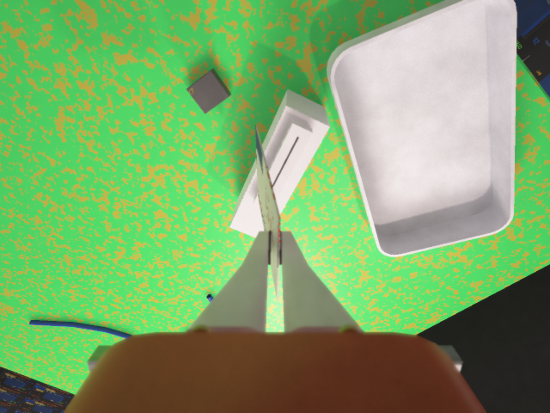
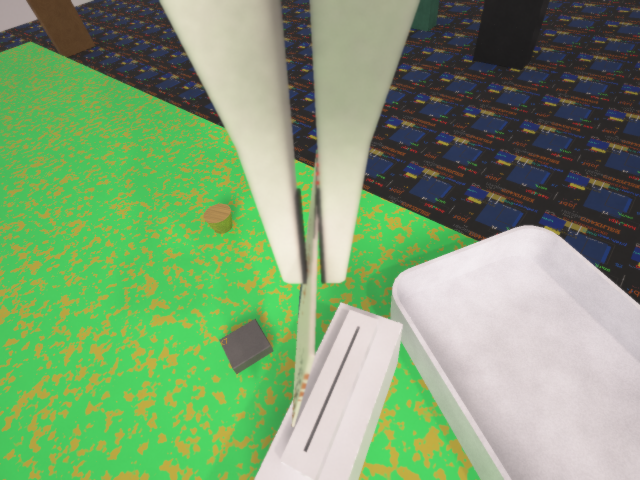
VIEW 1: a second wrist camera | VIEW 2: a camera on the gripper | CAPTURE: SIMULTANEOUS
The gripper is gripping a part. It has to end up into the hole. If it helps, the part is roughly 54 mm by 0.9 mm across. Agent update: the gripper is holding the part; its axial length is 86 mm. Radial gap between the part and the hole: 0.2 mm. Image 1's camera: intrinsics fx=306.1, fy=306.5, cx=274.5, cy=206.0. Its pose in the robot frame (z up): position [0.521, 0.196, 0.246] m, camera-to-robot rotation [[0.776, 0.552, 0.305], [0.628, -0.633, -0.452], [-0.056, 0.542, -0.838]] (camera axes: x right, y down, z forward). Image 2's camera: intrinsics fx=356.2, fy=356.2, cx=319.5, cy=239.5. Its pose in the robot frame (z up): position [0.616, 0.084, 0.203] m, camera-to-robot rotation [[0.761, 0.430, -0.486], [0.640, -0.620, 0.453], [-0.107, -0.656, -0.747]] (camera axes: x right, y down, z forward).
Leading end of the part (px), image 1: (257, 163)
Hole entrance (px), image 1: (280, 171)
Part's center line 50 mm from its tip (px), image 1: (267, 212)
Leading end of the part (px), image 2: (296, 354)
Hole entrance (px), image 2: (334, 382)
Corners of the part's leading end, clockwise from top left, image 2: (299, 297), (301, 297), (294, 423), (291, 422)
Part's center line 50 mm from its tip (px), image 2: (304, 302)
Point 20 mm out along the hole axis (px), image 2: (330, 363)
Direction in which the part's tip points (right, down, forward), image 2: [-0.10, 0.57, 0.81]
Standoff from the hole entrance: 0.83 cm
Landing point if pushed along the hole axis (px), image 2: (299, 362)
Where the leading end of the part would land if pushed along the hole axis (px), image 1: (258, 158)
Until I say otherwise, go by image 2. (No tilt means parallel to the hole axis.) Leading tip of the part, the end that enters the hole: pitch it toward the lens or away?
Toward the lens
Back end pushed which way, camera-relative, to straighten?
Away from the camera.
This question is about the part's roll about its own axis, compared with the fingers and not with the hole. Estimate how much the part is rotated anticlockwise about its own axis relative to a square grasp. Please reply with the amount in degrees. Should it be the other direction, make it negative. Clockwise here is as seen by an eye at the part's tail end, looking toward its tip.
0
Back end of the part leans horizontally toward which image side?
Right
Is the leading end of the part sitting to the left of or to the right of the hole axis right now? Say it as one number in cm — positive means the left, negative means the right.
1.15
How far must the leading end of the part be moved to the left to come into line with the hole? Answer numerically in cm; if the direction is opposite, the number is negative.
-1.15
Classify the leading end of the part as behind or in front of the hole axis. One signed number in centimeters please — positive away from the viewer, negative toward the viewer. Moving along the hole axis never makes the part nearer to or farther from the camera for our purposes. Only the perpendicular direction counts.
1.31
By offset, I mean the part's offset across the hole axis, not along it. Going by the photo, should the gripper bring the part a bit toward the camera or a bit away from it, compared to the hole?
A bit toward the camera, 13.1 mm.
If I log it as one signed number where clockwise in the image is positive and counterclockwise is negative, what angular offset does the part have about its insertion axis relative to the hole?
-24°
